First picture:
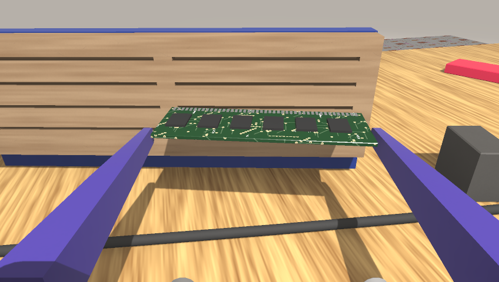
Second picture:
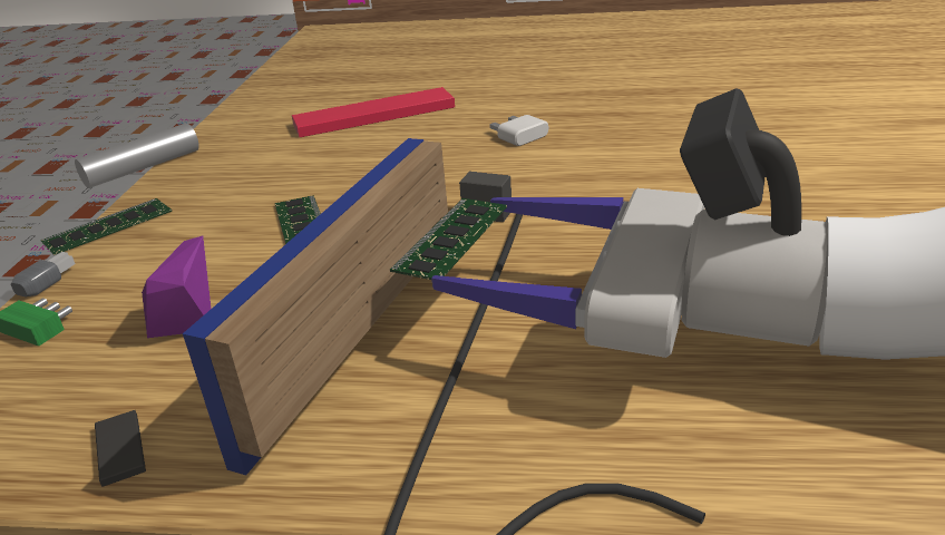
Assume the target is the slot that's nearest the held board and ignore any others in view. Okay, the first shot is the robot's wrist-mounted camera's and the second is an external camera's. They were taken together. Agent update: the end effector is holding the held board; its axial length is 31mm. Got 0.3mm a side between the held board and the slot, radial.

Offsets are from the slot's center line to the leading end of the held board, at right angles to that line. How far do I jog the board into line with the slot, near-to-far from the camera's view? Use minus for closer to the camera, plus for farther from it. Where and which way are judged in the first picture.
+4 mm

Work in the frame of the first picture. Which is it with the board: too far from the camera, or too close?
Too close to the camera, 4 mm.

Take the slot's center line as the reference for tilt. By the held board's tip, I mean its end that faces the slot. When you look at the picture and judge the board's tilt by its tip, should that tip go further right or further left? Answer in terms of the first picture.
The tip should go further left.

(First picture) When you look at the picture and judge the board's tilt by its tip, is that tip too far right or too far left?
The tip is too far right.
